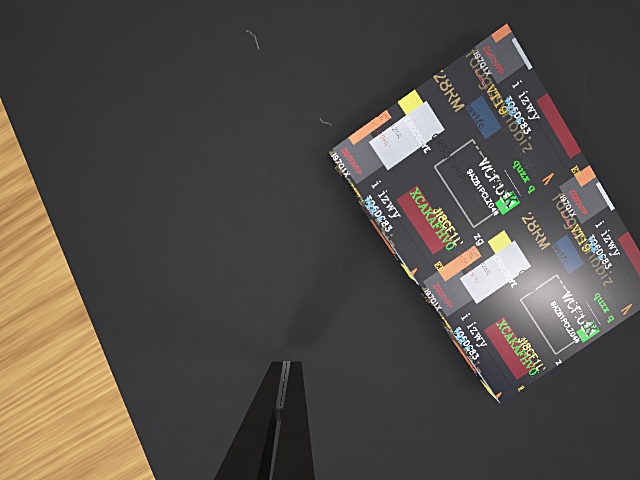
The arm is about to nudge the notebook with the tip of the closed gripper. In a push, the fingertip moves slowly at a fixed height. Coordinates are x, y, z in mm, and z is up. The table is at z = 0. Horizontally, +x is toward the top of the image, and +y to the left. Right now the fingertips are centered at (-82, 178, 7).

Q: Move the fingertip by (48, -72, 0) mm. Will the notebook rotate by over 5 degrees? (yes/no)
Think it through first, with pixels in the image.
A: The push goes from (287, 366) to (448, 260).
In the image, it goes mostly right.
The center of mass is at (495, 225).
The push's line passes through the center of mass.
Pushing right, through the center of mass, slides it with almost no turn.
Answer: no

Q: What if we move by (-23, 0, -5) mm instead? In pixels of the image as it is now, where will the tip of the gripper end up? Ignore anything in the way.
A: (288, 407)

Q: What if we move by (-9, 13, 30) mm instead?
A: (244, 433)
